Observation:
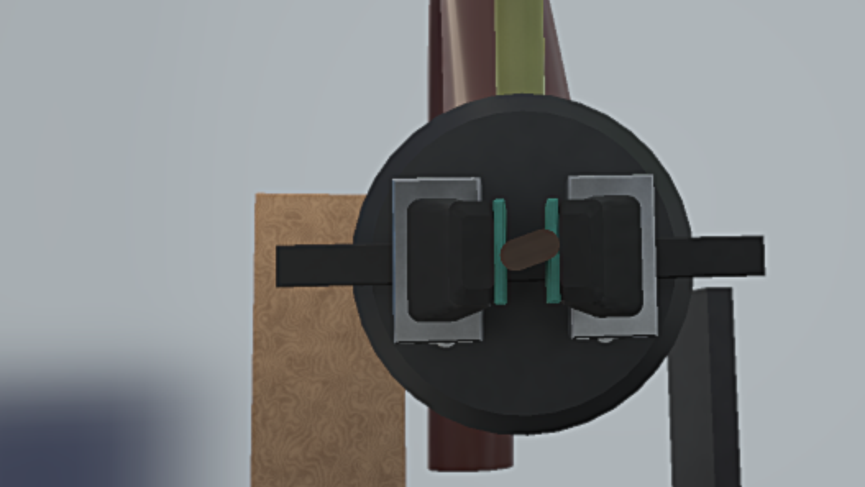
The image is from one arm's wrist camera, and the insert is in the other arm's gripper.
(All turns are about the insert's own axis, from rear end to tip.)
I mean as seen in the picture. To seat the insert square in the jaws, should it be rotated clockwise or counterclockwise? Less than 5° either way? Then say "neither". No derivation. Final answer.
Clockwise
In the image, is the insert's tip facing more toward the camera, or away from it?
Toward
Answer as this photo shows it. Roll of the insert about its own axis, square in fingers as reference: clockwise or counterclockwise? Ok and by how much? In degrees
19° counterclockwise
